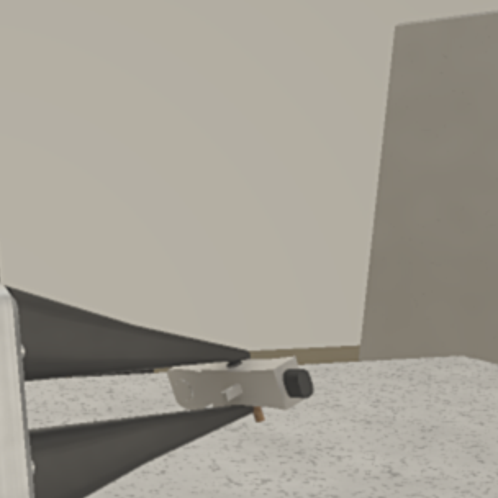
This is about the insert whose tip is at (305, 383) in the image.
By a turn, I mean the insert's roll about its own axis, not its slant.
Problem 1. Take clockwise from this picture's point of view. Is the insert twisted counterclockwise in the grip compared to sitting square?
yes

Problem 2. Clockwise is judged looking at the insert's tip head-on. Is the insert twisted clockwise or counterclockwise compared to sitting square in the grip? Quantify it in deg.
19° counterclockwise

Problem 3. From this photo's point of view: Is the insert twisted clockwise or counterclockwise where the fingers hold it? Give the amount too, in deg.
19° counterclockwise

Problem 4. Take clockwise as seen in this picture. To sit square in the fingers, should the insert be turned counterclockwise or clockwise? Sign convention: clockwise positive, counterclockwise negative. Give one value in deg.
19
